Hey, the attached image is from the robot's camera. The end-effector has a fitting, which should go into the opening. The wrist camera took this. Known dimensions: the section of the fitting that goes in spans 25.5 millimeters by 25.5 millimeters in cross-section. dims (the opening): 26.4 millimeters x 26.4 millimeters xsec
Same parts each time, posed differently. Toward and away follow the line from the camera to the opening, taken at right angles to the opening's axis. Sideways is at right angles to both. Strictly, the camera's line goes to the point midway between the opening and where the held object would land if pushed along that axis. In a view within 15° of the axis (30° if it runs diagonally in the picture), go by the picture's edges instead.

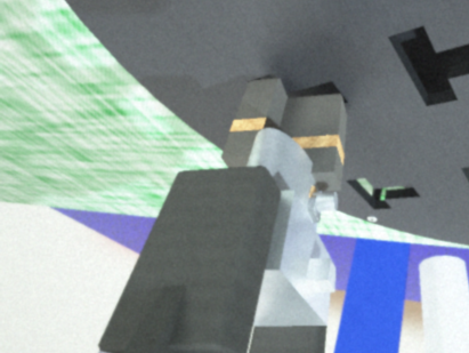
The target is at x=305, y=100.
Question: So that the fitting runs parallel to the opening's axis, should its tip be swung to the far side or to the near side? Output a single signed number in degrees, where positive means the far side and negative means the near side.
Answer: -7
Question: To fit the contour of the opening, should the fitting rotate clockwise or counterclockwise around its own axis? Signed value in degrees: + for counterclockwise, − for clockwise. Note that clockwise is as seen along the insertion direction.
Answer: 21

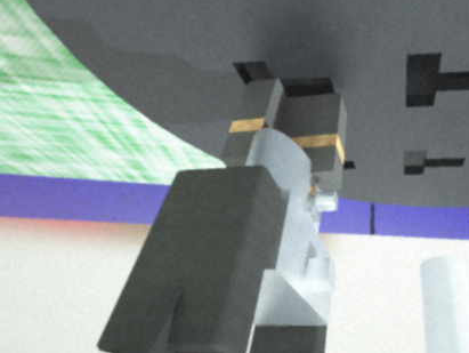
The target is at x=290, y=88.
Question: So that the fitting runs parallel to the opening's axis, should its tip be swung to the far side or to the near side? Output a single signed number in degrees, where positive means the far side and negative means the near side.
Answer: -11
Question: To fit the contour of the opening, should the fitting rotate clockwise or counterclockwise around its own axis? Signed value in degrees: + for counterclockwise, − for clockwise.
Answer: -5

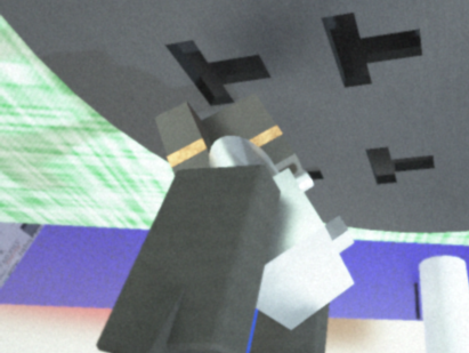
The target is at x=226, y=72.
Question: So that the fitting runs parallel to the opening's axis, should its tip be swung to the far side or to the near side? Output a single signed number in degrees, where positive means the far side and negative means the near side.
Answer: -21
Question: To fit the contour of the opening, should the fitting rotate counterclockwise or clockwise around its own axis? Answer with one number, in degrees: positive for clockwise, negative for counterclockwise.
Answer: -4

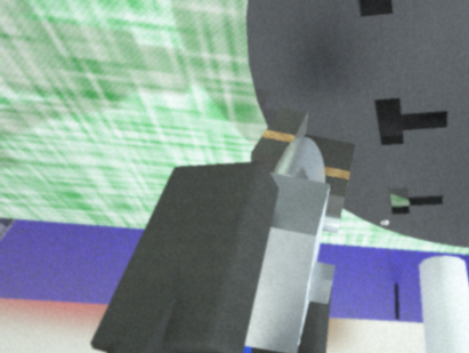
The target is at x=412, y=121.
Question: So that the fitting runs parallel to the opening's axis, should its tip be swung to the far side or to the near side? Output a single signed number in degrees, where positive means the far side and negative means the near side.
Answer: -21
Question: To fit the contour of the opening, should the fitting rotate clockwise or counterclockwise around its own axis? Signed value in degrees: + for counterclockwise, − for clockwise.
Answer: 17

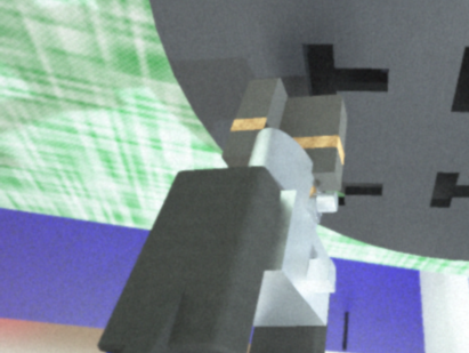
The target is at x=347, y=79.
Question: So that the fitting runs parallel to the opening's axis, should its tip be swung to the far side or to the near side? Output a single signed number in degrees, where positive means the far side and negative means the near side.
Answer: 4
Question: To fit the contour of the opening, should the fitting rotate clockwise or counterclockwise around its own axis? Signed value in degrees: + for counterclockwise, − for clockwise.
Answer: -6

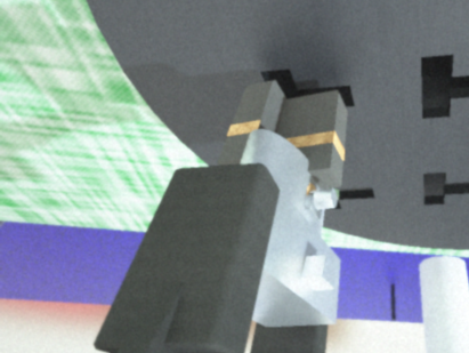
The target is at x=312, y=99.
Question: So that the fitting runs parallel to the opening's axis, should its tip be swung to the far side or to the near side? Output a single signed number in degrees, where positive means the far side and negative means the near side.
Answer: 0
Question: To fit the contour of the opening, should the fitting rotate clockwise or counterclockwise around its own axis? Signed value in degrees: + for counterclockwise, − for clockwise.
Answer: -8

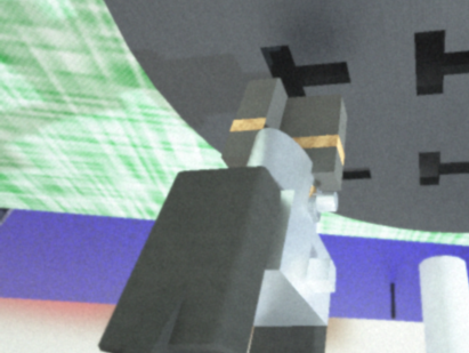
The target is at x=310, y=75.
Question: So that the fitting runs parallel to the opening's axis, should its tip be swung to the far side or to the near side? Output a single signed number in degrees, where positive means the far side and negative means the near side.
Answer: 0
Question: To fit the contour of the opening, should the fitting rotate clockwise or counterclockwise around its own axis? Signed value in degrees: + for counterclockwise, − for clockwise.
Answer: 0

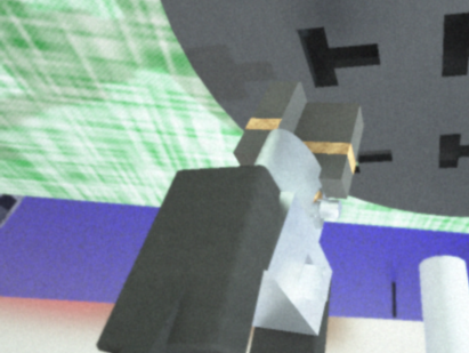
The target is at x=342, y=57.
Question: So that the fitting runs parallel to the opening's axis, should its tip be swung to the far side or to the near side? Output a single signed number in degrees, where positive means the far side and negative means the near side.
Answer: -1
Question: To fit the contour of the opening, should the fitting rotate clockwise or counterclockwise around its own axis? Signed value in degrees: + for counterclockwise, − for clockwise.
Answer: 0
